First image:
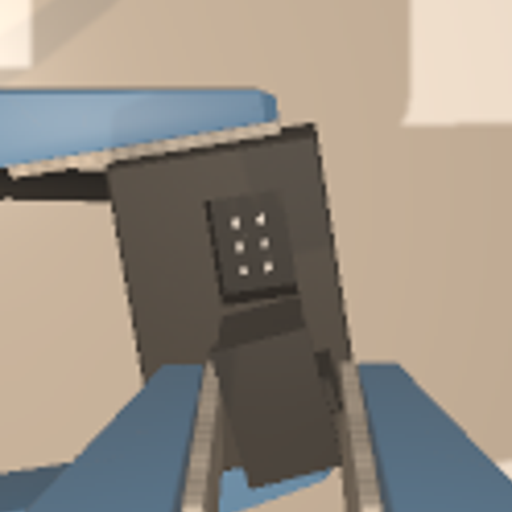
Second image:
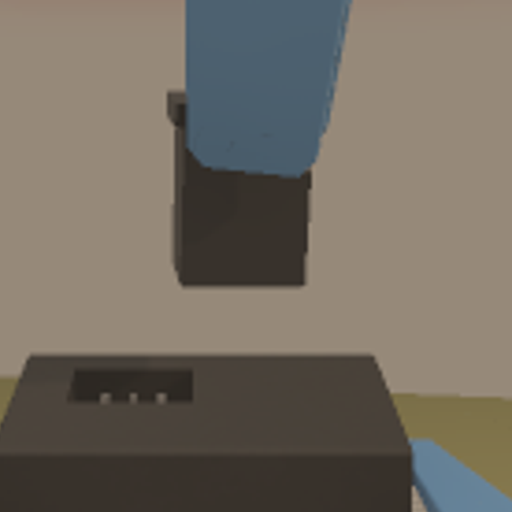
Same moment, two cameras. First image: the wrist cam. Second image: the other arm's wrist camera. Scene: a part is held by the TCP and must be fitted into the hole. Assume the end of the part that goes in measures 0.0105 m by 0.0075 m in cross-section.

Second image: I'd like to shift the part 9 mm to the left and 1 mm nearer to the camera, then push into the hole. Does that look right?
No. Roll the part 6 degrees clockwise, as seen from its rear end. Then make that move, and push it straight in.
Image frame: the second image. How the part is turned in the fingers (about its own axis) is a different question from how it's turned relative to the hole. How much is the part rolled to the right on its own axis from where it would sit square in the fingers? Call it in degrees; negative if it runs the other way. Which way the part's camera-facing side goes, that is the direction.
15
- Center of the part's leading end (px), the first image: (275, 358)
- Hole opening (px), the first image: (251, 248)
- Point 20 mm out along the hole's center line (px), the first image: (243, 287)
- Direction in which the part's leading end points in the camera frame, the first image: [0.01, -0.15, 0.99]
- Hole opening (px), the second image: (132, 385)
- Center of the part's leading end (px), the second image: (236, 276)
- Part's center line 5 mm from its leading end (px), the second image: (238, 220)
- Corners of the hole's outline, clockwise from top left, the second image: (75, 369), (193, 369), (193, 402), (65, 402)
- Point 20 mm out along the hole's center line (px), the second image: (127, 159)
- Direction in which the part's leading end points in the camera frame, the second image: [-0.03, 0.96, 0.27]
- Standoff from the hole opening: 10 mm
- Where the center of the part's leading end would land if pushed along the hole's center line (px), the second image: (235, 380)
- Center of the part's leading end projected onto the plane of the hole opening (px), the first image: (277, 334)
